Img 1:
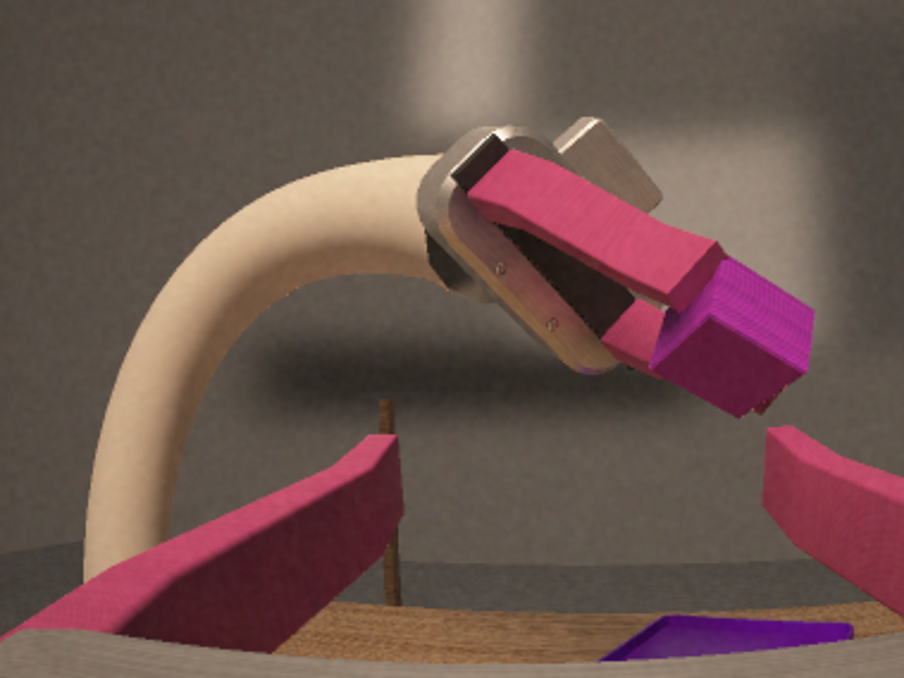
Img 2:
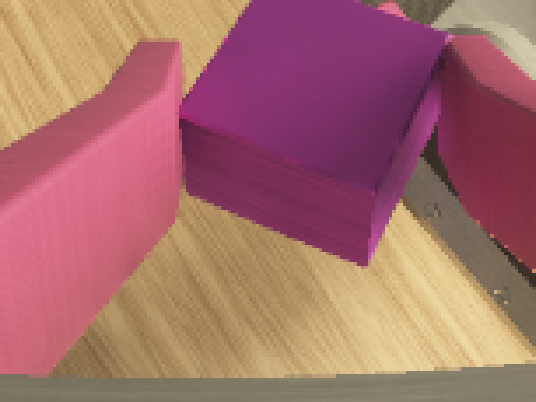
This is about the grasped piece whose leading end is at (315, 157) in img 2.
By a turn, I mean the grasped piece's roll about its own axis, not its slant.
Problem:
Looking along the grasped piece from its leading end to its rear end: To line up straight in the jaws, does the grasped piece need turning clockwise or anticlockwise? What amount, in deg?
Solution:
27° clockwise
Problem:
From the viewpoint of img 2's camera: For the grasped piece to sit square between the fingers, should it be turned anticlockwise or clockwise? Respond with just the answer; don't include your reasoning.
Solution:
Anticlockwise
